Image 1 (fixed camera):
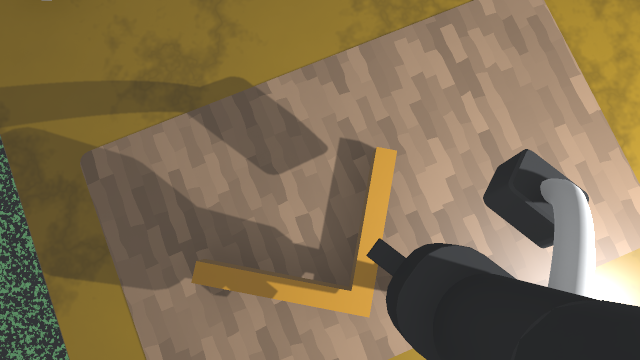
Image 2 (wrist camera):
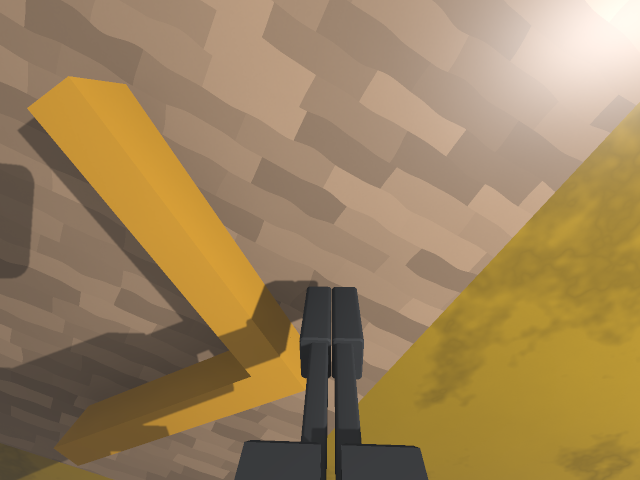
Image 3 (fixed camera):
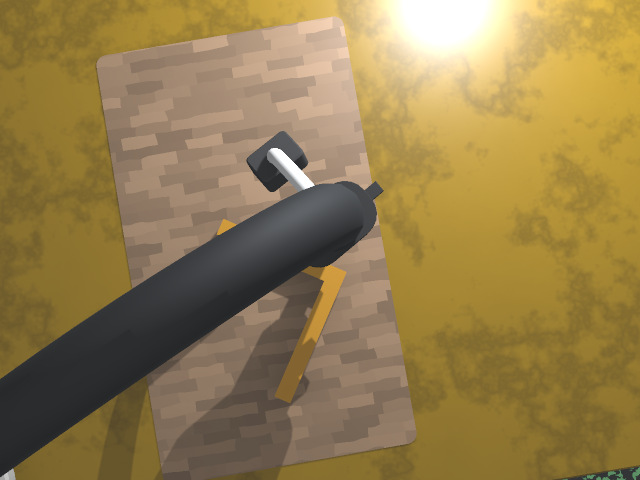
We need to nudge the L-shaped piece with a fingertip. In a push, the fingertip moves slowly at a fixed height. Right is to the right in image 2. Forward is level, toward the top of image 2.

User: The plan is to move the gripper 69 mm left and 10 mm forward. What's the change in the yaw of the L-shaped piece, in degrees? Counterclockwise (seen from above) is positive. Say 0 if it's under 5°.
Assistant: 22
